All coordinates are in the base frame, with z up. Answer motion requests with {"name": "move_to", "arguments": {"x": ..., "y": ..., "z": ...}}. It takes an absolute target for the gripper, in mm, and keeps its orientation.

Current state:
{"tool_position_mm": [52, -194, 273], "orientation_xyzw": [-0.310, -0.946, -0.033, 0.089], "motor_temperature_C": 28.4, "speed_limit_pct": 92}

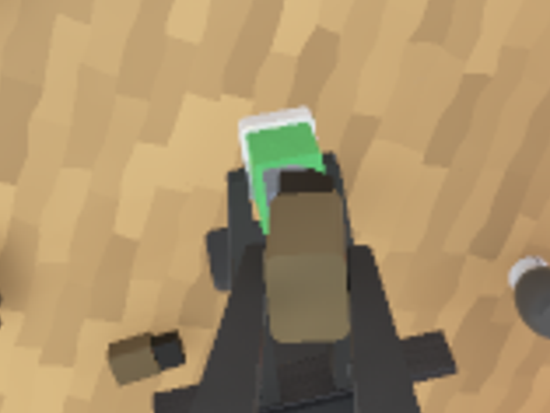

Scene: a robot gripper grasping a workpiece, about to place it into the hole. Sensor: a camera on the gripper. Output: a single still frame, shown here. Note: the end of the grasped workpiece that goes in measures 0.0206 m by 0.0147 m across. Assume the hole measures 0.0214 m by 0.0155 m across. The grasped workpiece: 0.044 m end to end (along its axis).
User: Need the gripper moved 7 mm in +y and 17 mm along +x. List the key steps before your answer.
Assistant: Now at [52, -194, 273]
Move by [17, 7, 0]
x: 52 + 17 = 69
y: -194 + 7 = -187
z: 273 + 0 = 273
Final answer: {"name": "move_to", "arguments": {"x": 69, "y": -187, "z": 273}}
